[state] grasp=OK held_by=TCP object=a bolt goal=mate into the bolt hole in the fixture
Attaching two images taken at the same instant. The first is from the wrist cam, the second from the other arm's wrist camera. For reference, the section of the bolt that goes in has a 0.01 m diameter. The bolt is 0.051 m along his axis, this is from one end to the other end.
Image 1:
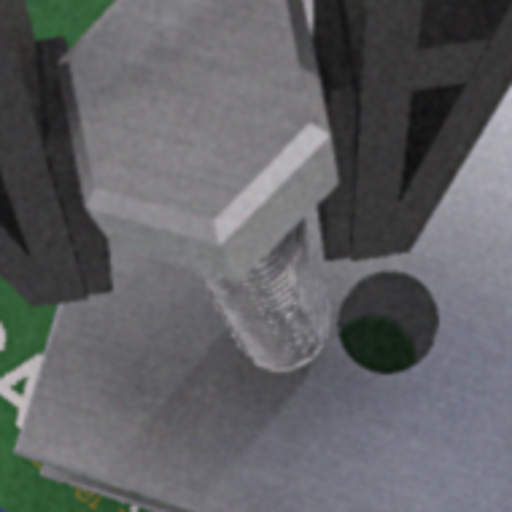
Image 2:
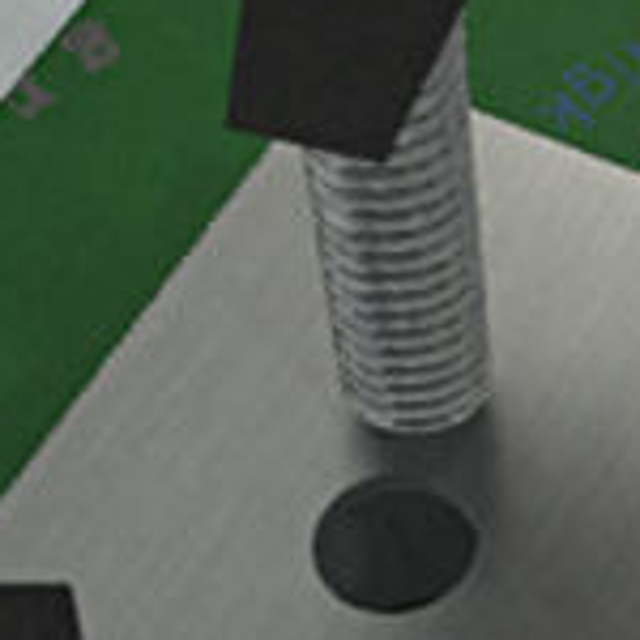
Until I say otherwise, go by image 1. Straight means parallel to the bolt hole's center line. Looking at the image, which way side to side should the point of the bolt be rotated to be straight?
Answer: Left

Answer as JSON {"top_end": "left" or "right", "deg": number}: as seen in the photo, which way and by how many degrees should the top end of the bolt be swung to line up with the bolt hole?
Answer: {"top_end": "right", "deg": 8.2}

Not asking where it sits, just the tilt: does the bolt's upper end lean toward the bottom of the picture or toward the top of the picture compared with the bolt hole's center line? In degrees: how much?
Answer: up, 0.8°

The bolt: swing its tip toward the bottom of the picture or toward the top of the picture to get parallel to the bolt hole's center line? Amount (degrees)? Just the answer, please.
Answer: up, 0.8°
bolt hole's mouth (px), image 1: (388, 322)
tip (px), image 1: (283, 323)
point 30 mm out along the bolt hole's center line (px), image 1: (432, 220)
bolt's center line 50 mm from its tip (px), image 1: (190, 98)
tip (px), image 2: (417, 379)
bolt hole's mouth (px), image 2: (394, 542)
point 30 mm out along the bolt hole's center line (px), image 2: (309, 242)
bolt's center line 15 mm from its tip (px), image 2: (395, 205)
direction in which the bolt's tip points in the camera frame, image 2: [-0.03, 0.58, 0.82]
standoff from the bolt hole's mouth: 2.2 mm
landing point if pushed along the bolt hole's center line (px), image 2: (422, 399)
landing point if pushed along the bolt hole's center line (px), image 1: (282, 329)

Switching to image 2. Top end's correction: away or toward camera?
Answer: toward

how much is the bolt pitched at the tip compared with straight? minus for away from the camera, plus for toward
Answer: +7.1°
